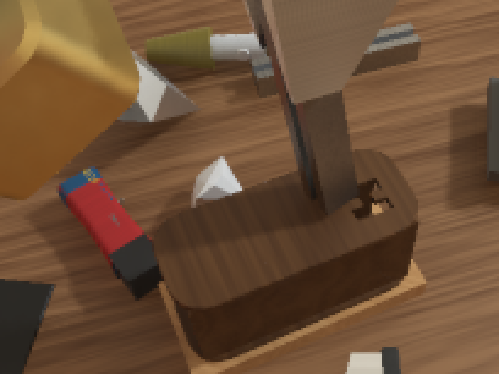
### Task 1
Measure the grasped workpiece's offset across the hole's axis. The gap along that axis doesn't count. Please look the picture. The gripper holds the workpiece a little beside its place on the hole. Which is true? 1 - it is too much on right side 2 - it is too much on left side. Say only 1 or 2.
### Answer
2
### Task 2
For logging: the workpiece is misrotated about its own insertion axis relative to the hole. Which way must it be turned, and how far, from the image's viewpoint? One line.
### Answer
clockwise 12 degrees
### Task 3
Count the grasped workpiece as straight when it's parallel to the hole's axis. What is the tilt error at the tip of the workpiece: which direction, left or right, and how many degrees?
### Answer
Right, 8°
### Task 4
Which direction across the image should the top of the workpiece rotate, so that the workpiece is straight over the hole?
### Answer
Right
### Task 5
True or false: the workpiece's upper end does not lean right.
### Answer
true
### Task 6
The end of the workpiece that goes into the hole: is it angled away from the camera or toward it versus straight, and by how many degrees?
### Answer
Toward the camera, 3°
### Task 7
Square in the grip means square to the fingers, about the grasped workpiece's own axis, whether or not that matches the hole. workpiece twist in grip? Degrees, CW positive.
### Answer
-13°
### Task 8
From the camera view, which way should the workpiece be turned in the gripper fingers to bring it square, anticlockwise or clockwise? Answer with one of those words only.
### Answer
clockwise
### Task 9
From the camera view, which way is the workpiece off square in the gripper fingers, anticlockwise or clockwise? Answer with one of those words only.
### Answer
anticlockwise
